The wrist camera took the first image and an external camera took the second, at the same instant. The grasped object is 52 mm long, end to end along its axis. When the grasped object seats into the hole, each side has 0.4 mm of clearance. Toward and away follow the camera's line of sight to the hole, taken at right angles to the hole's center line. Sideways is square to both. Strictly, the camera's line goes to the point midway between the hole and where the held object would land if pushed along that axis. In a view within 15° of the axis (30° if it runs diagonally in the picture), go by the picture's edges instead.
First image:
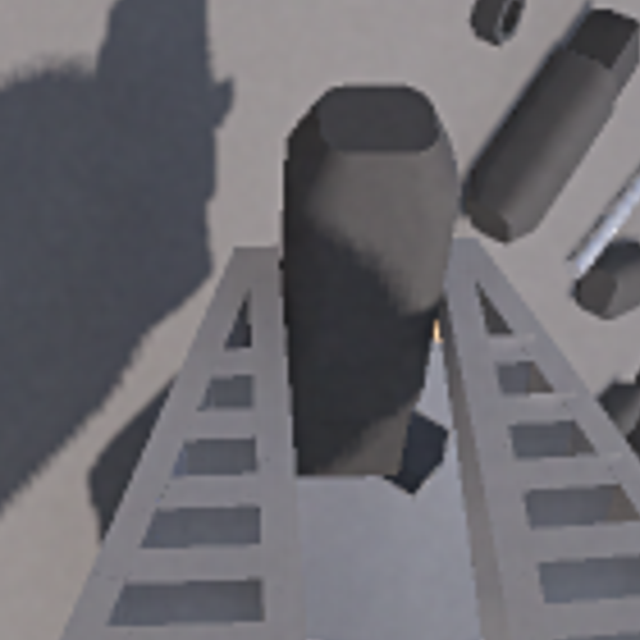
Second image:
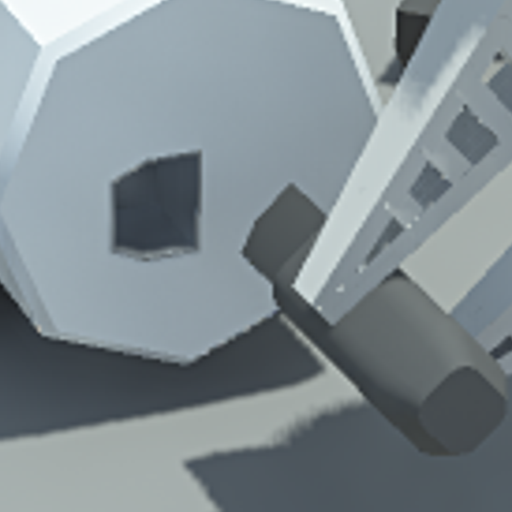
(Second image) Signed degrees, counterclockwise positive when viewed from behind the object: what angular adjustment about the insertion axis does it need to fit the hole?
-41
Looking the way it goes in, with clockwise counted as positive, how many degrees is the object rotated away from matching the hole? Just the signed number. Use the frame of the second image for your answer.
-41
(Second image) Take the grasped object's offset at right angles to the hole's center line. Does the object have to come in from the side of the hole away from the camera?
Yes
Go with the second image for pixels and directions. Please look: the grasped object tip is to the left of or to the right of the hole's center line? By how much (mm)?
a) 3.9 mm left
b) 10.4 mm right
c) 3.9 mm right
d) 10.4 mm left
b
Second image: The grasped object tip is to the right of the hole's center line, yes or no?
Yes
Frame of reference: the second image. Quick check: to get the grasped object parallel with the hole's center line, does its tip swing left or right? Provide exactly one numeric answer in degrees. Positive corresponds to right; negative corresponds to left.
2
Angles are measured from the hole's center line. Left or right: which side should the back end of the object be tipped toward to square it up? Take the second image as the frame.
Left
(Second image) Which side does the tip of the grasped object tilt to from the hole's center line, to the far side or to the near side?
Far side
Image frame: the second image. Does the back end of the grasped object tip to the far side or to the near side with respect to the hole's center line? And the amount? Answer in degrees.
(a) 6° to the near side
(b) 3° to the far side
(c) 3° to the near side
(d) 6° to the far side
c
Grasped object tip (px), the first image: [339, 440]
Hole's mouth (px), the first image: [395, 441]
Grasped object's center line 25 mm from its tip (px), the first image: [356, 307]
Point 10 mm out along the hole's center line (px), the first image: [400, 395]
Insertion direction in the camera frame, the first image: [0.07, 0.69, 0.72]
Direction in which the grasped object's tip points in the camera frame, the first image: [0.02, 0.66, 0.75]
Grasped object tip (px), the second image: [290, 242]
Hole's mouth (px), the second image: [155, 209]
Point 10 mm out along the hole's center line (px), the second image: [184, 242]
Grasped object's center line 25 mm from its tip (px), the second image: [370, 320]
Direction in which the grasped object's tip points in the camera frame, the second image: [-0.40, -0.51, 0.76]
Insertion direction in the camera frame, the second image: [-0.40, -0.55, 0.73]
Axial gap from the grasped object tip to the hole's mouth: 14.4 mm
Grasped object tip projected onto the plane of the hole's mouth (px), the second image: [247, 194]
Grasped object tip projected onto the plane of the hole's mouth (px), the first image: [336, 505]
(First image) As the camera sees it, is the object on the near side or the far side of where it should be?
the near side
